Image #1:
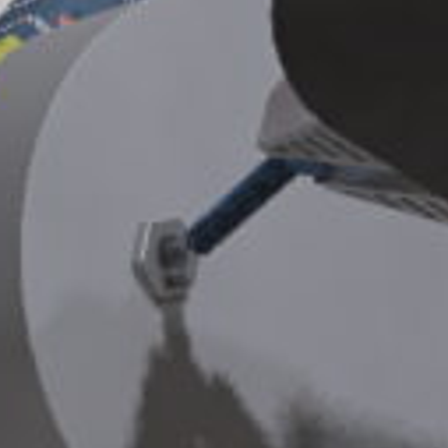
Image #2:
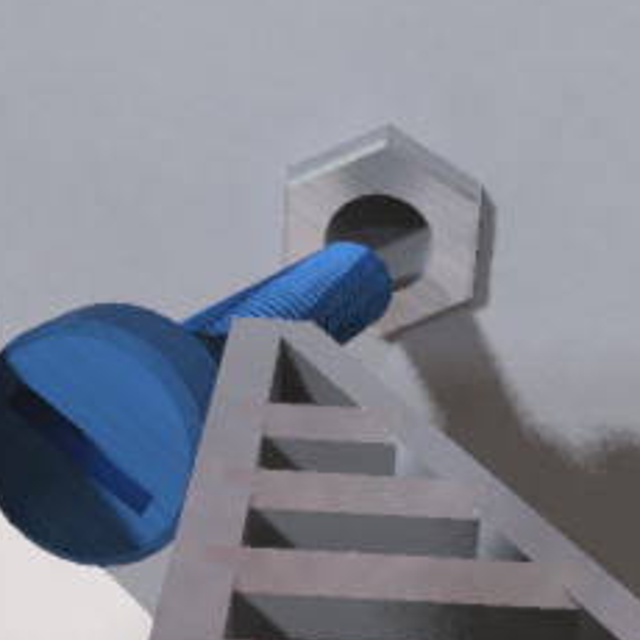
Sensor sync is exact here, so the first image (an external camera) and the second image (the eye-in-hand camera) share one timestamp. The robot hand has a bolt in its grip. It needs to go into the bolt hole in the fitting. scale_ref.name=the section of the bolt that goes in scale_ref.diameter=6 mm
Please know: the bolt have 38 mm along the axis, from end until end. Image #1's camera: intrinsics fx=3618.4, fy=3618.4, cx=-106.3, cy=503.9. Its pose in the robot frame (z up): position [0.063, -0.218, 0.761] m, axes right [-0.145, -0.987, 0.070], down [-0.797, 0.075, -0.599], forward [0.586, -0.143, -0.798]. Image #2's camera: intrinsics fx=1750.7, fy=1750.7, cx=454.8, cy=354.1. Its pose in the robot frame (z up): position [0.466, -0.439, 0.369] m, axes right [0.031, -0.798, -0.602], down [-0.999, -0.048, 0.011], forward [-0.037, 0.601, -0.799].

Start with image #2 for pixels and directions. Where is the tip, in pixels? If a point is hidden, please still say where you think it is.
(350, 285)
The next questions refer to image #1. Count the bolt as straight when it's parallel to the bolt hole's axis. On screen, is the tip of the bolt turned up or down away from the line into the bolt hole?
down
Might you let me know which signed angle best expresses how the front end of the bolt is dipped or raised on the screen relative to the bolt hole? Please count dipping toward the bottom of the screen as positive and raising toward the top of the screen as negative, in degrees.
+20°
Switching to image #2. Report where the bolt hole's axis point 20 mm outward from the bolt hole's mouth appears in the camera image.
(349, 395)
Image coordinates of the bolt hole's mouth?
(379, 244)
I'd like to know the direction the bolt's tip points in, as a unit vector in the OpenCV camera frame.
[0.25, -0.22, 0.94]
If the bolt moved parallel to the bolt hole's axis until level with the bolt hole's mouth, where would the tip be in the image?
(361, 234)
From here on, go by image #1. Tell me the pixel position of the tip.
(197, 242)
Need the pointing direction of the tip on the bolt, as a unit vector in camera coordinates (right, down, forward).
[-0.46, 0.41, 0.78]
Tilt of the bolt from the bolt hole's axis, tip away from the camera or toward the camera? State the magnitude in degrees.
Away, 3°
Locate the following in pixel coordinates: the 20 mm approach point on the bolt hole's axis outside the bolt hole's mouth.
(250, 236)
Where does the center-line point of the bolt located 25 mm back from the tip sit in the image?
(274, 173)
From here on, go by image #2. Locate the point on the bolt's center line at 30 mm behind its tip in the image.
(159, 401)
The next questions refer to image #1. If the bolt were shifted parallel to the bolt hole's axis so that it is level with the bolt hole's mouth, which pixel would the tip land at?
(168, 249)
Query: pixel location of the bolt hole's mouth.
(172, 255)
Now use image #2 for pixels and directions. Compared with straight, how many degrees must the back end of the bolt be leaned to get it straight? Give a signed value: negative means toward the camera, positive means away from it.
+13°
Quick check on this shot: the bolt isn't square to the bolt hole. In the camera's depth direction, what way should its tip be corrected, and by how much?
Toward the camera, 13°
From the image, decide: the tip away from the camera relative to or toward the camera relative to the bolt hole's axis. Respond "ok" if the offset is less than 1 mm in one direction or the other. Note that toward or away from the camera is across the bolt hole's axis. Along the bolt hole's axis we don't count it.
ok
